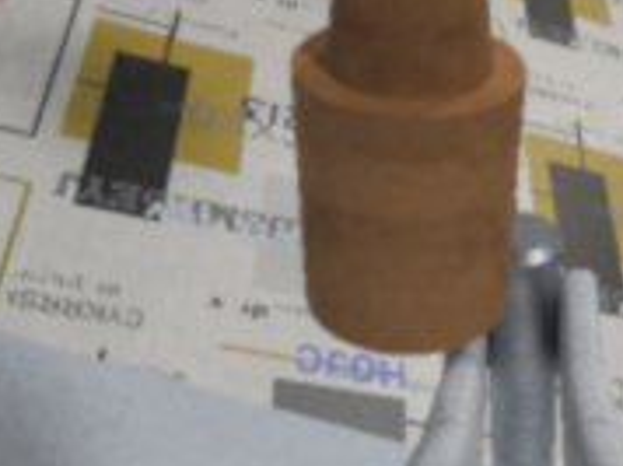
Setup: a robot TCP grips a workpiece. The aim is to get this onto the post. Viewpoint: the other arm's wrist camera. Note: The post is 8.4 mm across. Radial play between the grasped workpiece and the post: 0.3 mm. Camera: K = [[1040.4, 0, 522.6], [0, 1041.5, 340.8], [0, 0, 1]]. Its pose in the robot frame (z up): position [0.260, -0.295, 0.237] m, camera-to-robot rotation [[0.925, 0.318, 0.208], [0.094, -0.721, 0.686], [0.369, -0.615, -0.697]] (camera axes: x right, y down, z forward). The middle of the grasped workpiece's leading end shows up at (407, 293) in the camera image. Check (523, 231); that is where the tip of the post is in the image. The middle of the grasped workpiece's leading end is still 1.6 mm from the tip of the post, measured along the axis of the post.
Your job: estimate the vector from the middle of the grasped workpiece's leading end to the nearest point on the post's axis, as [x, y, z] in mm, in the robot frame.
[9.3, 12.0, 3.7]
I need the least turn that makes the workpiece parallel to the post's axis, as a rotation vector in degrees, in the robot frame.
[7, -4, 3]
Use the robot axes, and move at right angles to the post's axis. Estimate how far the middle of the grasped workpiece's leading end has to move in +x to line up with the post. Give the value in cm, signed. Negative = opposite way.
0.9
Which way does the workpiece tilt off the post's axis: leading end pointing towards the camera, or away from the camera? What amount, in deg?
7° towards
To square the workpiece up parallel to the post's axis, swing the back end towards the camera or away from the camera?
towards
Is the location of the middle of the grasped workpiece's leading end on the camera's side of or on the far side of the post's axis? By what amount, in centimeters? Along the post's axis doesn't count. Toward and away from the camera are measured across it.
1.0 cm to the camera's side
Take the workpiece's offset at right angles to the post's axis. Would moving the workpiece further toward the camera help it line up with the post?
No
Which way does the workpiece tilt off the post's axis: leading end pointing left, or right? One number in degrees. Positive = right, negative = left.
-5
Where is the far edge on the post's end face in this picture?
(521, 212)
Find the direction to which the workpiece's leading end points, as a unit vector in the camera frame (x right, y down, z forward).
[-0.08, 0.78, 0.63]
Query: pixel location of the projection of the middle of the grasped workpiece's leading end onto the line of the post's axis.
(523, 219)
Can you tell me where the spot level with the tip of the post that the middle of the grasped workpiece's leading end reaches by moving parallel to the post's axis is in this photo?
(408, 305)
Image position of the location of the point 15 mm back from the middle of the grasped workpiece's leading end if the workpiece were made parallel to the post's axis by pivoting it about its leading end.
(393, 167)
